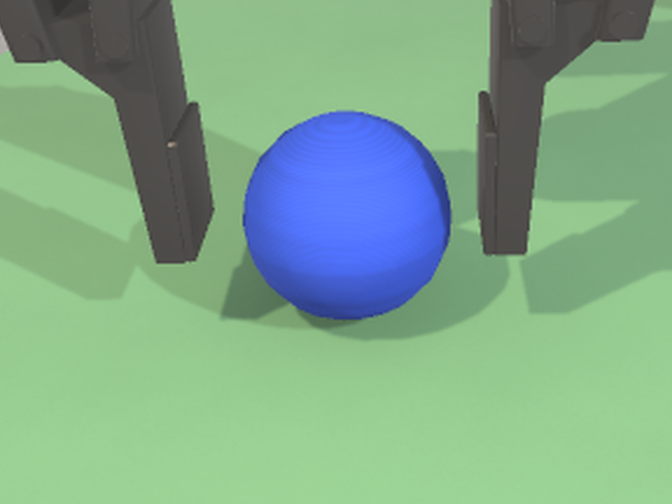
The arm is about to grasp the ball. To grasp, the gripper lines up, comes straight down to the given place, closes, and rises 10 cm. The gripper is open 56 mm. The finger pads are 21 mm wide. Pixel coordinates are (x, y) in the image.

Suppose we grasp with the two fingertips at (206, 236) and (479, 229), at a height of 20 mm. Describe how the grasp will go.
It's held firmly, and lifts cleanly.
